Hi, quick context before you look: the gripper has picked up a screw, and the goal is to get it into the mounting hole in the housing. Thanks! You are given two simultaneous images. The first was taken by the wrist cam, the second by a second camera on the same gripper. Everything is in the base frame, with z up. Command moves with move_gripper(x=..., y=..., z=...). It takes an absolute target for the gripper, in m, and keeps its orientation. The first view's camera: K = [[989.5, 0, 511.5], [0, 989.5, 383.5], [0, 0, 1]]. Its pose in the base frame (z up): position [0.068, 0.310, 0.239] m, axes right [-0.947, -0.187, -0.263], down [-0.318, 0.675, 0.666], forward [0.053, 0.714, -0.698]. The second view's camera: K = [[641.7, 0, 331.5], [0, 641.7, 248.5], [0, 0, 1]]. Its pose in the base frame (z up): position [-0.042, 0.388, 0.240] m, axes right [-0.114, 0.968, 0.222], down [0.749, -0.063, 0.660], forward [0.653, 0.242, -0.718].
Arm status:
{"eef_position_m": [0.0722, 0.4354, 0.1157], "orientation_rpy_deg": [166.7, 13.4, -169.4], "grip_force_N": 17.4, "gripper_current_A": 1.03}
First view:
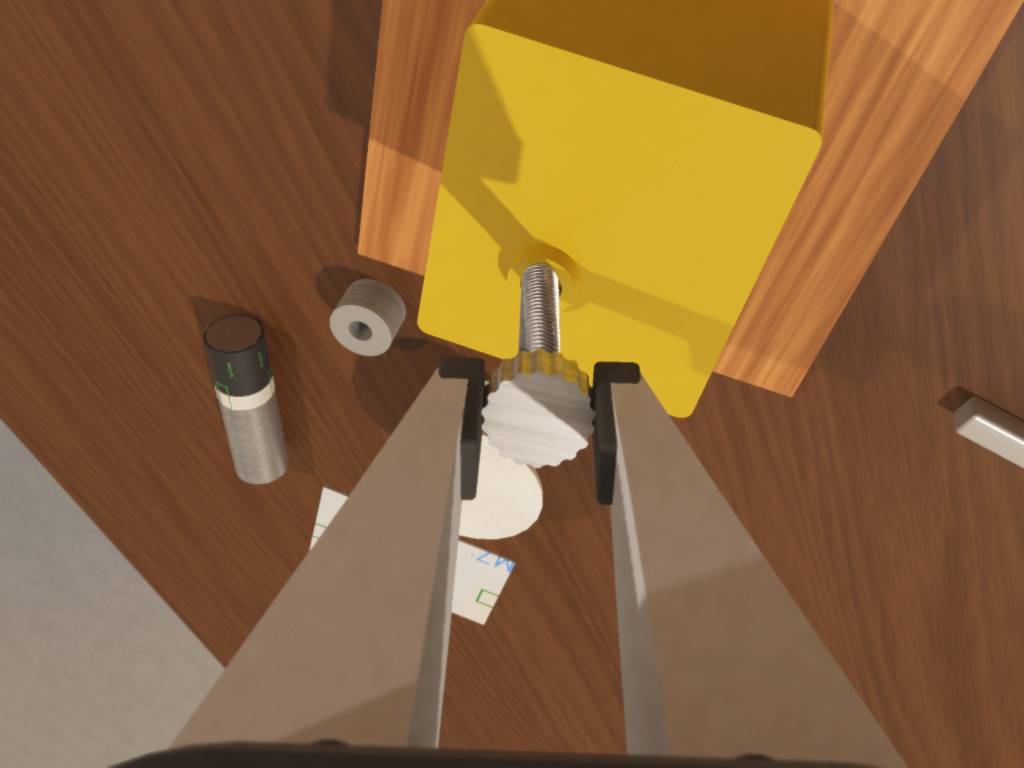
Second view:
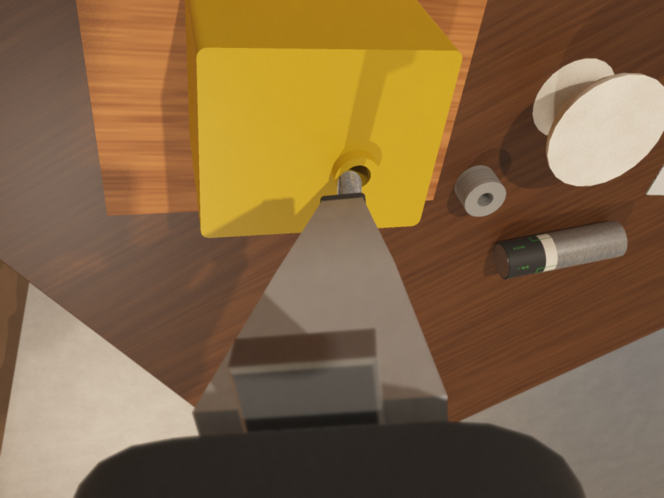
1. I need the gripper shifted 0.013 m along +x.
move_gripper(x=0.0852, y=0.4354, z=0.1157)
